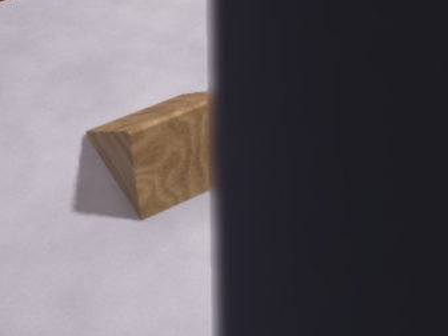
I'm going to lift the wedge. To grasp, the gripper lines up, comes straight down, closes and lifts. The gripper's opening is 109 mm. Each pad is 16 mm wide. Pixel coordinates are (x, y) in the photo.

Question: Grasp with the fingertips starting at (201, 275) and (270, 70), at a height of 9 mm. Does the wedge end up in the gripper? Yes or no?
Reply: No
